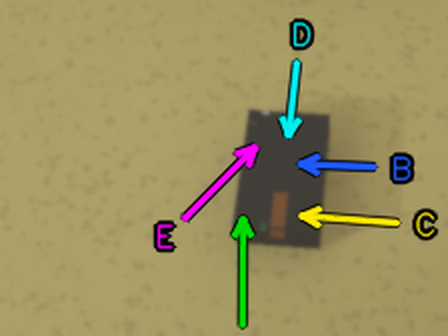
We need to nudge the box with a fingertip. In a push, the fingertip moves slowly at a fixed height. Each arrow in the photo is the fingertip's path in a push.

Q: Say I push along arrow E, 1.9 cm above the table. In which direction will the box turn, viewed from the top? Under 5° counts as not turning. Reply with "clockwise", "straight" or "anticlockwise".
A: clockwise
